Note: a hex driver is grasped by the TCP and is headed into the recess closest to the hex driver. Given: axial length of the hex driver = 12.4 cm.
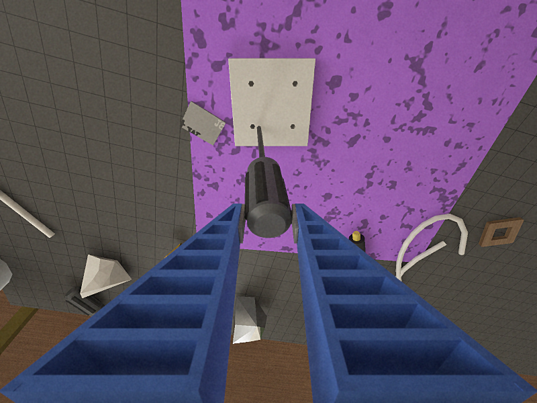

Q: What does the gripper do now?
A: Swing the hex driver's rear end 4° to the left, pivoting on its leading end. Twist it 20° anticlockwise, as seen from its rear end. Move the hex driver 5 mm to the left. Then push it straight in.
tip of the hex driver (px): (258, 127)
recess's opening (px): (252, 126)
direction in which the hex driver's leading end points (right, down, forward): [-0.07, -0.57, 0.82]
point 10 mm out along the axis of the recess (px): (252, 130)
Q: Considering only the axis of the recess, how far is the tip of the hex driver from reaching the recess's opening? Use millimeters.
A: Hard to tell at this size: roughly 0 to 8 mm. A closer look would settle it.
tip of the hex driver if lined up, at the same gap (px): (252, 127)
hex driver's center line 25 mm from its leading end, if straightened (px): (257, 138)
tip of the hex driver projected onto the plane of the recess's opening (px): (259, 127)
